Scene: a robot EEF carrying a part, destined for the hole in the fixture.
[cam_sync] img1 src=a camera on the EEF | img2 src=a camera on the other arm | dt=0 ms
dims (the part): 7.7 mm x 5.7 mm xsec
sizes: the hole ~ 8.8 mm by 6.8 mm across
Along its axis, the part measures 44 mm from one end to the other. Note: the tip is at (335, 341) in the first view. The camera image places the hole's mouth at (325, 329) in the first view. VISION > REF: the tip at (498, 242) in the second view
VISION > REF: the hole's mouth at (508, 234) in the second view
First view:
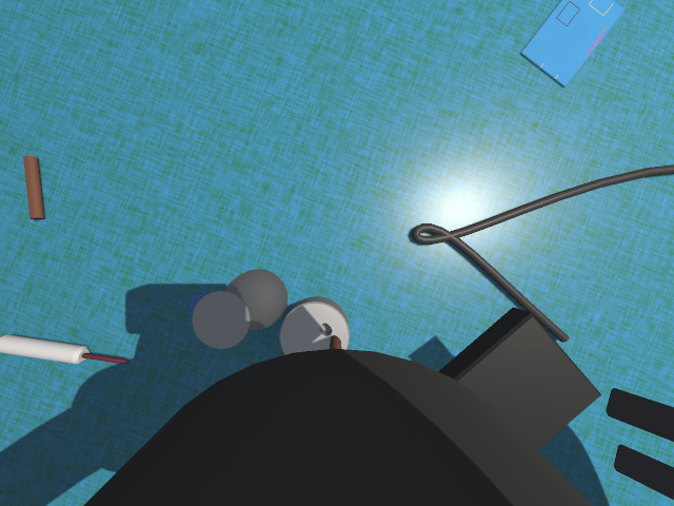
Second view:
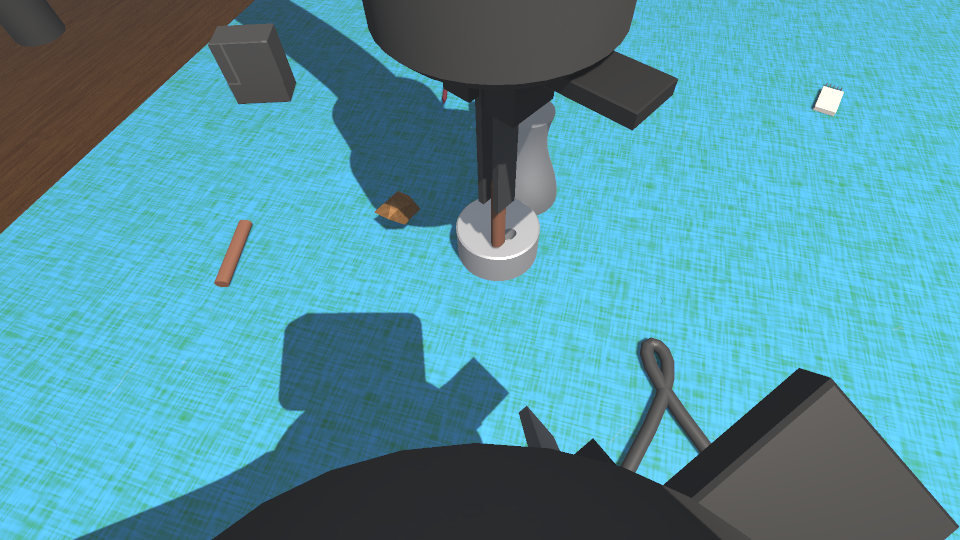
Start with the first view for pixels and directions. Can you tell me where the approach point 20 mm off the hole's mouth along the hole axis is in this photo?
(324, 340)

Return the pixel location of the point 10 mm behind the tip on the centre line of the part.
(335, 346)

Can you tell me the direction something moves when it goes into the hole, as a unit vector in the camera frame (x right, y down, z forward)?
[0.00, 0.00, 1.00]

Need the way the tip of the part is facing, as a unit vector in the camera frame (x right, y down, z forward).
[0.00, 0.00, 1.00]

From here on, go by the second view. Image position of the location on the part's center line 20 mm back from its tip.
(498, 216)

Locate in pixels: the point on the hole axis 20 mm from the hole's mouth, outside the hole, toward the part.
(509, 208)

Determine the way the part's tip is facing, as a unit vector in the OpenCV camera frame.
[0.02, 0.57, 0.82]

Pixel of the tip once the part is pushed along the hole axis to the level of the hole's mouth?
(497, 244)

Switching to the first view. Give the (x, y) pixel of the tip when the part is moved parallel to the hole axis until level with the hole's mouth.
(335, 339)

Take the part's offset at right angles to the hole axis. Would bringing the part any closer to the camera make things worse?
No

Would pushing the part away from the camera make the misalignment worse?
Yes

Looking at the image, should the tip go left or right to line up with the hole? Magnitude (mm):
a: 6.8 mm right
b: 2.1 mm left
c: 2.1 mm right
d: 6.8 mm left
d

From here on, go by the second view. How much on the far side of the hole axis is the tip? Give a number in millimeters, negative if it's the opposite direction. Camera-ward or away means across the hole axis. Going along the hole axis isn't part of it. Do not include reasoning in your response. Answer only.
-7.3

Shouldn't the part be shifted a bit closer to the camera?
No
